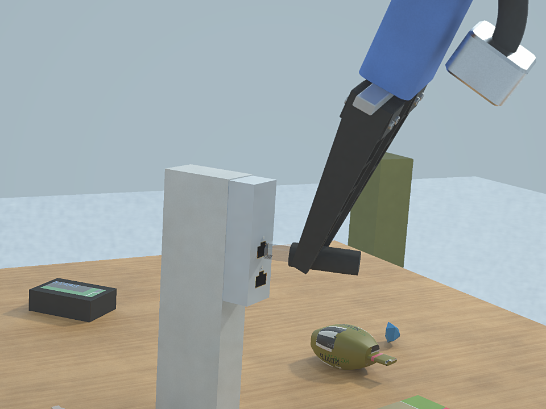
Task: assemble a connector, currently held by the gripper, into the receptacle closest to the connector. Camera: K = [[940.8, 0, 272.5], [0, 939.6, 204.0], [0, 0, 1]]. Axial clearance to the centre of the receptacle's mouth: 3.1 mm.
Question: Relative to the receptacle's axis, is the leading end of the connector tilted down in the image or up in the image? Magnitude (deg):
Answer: Down, 4°

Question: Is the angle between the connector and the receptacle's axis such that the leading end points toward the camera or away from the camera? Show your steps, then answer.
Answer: If it were straight, the connector would be seen about 60° from end-on
It's seen about 82° from end-on
Its rear end leans 82 - 60 = 22° away from the camera, so its leading end points toward the camera
Answer: Toward

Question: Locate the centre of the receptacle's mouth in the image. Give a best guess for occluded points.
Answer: [262, 251]

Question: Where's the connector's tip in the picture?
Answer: [265, 250]

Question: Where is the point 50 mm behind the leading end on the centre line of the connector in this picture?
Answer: [349, 262]

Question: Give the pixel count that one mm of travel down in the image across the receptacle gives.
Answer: 1.7

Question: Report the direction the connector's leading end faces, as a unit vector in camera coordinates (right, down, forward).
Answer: [-0.98, -0.12, 0.14]

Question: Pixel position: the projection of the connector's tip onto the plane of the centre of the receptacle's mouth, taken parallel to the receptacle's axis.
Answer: [261, 249]
